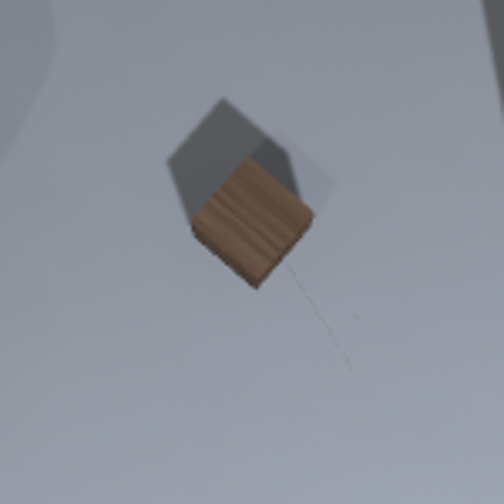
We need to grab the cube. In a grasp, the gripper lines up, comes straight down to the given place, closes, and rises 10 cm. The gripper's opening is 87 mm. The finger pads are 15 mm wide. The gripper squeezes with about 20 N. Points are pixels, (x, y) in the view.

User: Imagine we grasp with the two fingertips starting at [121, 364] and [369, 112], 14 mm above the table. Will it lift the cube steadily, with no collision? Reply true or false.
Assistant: true
